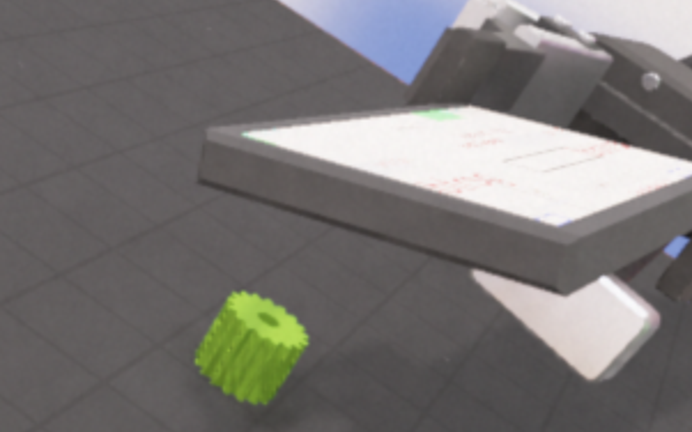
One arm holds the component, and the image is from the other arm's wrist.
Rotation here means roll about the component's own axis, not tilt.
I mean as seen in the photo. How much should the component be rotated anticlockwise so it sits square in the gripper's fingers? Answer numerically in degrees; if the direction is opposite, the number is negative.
-20

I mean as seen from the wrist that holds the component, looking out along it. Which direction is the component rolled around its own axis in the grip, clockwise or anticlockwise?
clockwise
